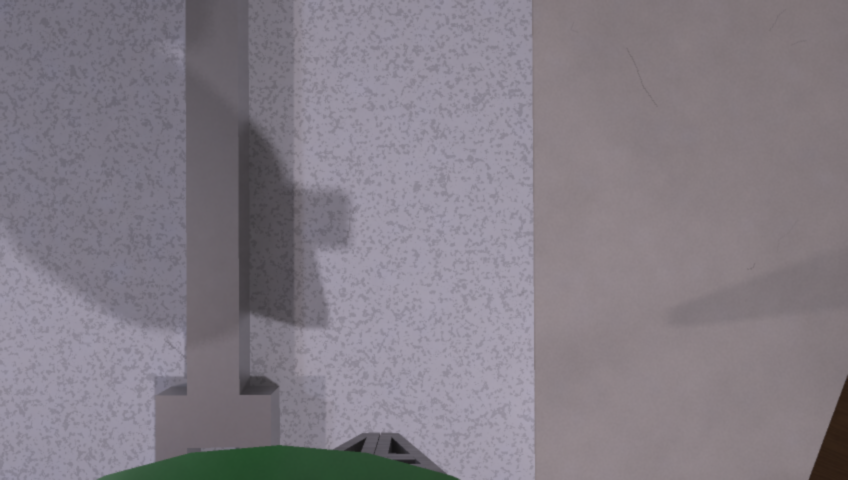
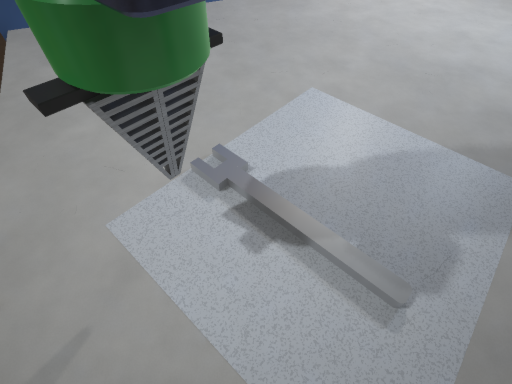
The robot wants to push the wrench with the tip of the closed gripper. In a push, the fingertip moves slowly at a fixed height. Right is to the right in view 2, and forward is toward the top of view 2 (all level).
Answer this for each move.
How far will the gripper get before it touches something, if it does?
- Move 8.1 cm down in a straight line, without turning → About 5.8 cm
